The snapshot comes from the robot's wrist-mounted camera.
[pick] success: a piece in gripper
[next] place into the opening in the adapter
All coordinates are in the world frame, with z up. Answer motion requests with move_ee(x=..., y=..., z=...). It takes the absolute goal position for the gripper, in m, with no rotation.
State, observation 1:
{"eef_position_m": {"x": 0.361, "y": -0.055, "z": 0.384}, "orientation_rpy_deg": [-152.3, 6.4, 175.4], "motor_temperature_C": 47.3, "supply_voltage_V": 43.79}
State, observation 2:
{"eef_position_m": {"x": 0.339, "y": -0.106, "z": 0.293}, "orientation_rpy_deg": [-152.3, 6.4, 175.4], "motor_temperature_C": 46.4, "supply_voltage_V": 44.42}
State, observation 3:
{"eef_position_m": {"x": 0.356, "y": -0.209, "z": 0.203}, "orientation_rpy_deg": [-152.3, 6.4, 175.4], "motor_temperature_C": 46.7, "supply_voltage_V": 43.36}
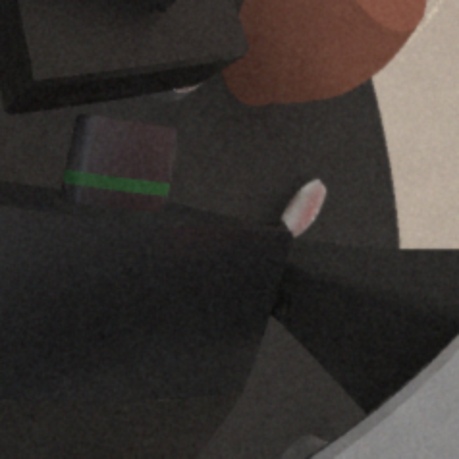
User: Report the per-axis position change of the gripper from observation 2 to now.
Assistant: {"x": 0.017, "y": -0.103, "z": -0.090}
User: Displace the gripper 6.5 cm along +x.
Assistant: move_ee(x=0.421, y=-0.209, z=0.203)
